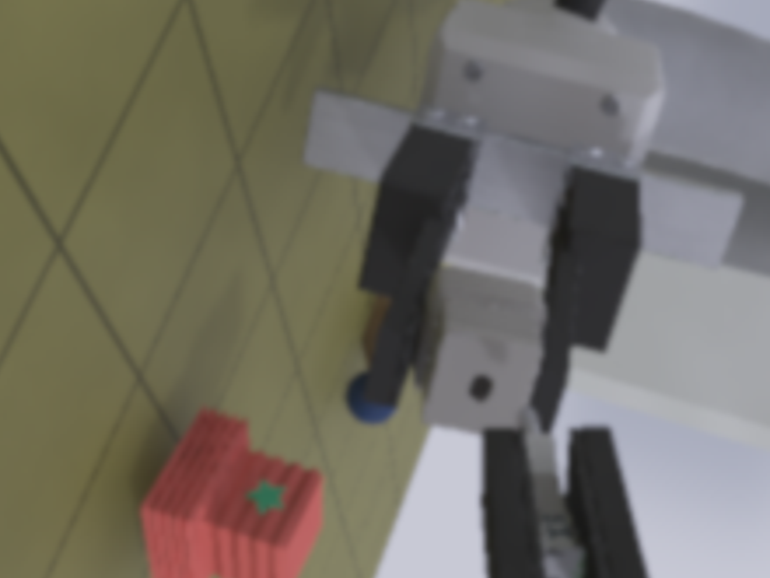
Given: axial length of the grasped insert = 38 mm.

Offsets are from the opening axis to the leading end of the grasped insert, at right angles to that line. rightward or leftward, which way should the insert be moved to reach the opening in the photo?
leftward
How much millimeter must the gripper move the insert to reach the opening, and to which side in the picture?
6.4 mm to the left
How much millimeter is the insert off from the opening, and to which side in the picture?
6.4 mm to the right
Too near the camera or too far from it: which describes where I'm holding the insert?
Too far from it.
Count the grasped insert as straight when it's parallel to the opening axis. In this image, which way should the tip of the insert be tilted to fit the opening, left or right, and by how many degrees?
Right, 3.1 degrees
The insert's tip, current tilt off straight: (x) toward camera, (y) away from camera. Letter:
x
